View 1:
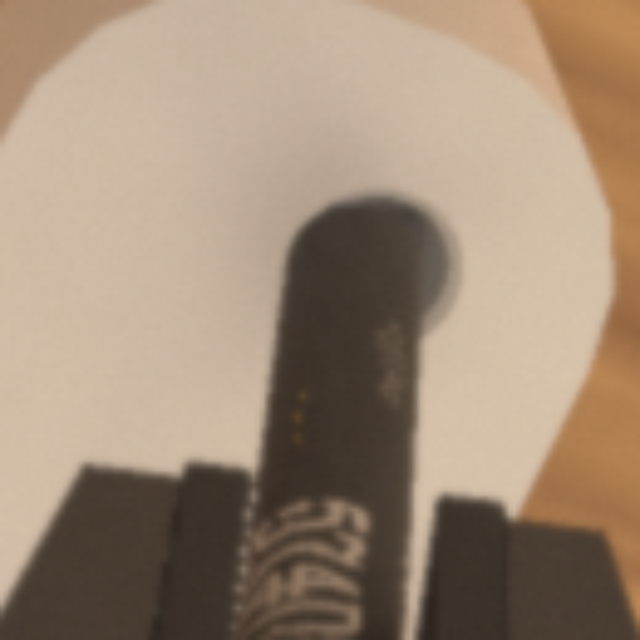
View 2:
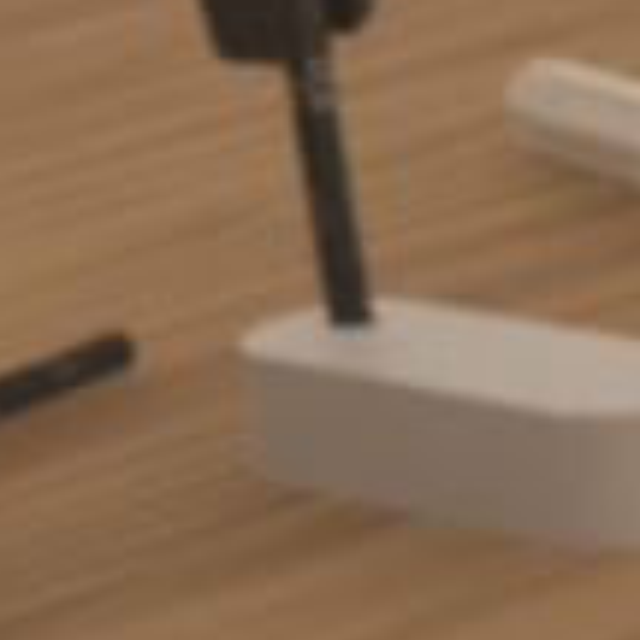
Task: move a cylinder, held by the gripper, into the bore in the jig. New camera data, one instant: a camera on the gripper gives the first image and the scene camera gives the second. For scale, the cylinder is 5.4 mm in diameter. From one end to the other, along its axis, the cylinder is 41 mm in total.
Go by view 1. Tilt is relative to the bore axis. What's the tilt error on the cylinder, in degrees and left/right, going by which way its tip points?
7° right
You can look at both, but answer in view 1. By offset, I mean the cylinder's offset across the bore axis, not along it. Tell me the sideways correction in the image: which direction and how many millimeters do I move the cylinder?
Right, 0.8 mm
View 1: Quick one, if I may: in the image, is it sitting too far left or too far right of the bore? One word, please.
left
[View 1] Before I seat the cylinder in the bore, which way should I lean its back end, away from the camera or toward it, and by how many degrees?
Away from the camera, by 3 degrees.
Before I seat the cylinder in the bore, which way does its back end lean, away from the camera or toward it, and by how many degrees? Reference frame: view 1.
Toward the camera, by 3 degrees.
